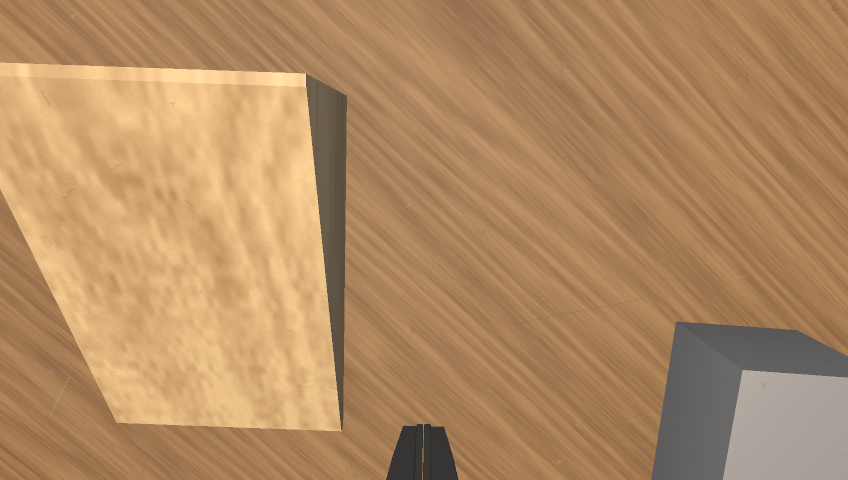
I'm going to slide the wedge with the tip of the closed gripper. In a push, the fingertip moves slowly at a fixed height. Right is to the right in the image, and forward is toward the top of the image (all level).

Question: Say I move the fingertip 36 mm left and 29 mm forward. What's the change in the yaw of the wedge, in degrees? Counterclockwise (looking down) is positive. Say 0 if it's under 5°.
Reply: -24
